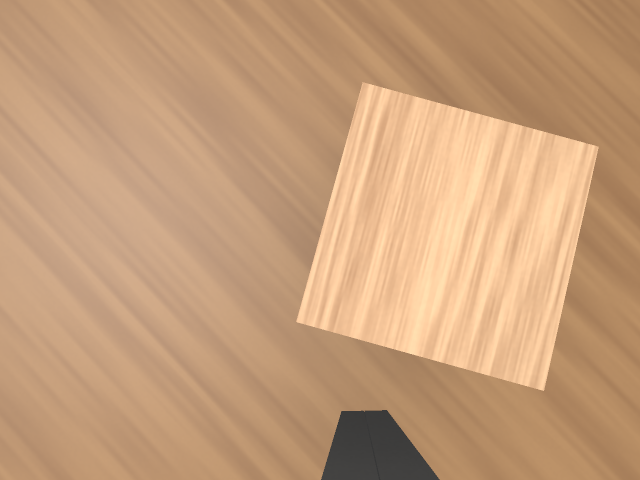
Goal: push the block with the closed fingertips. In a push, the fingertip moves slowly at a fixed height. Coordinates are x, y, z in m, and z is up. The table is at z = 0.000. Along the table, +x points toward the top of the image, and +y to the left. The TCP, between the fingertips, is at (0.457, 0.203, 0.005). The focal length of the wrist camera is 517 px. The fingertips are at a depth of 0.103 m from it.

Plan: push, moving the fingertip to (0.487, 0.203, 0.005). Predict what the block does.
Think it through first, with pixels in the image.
The push goes from (363, 439) to (362, 287).
In the image, it goes mostly up.
The center of mass is at (425, 243). Projected to the push's height, it's at (412, 248).
The push's line passes left of the center of mass.
Pushing up, left of the center of mass, turns it clockwise.
Answer: It slides, and turns clockwise by about 15° (seen from above).

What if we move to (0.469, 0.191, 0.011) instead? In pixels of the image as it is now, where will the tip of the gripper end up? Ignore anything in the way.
(431, 379)
